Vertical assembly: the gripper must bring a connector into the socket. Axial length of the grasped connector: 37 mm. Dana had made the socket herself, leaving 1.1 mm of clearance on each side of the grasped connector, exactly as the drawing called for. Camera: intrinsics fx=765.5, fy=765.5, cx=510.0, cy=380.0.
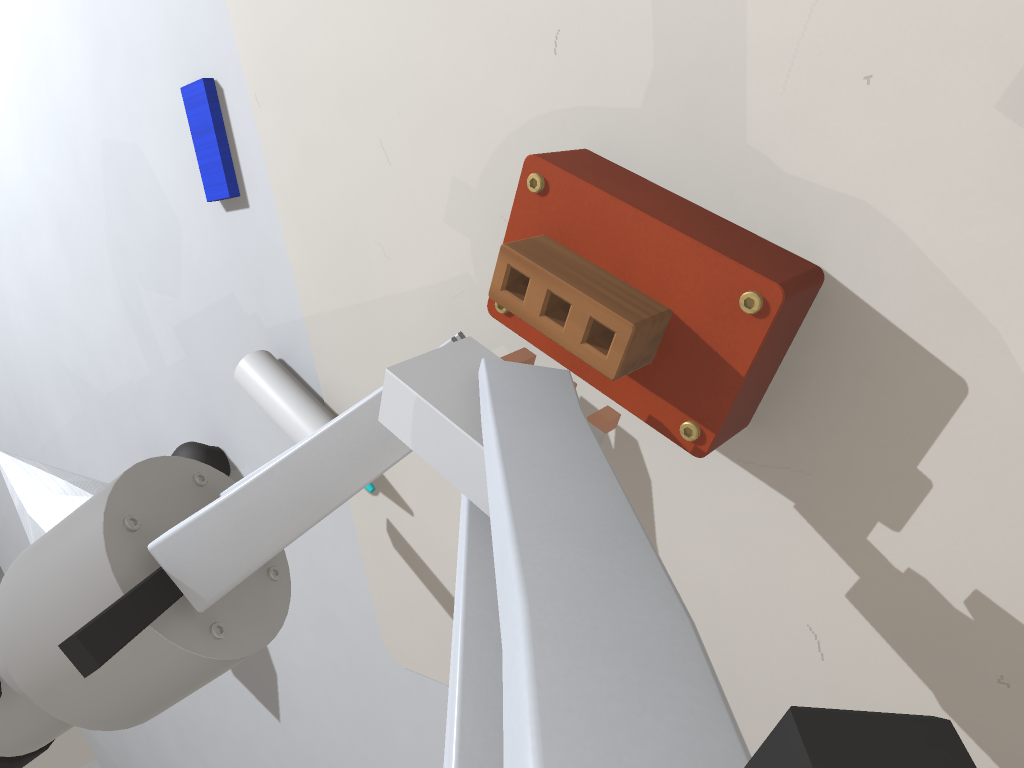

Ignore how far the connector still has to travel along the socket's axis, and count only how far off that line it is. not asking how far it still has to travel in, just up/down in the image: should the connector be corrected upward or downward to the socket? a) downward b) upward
b

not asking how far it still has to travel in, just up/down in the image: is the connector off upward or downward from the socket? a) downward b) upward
a

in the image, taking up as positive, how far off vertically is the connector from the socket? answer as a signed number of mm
-16 mm

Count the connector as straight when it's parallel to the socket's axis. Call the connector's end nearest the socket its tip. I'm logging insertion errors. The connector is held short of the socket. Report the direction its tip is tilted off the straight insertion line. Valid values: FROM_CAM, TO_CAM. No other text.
TO_CAM
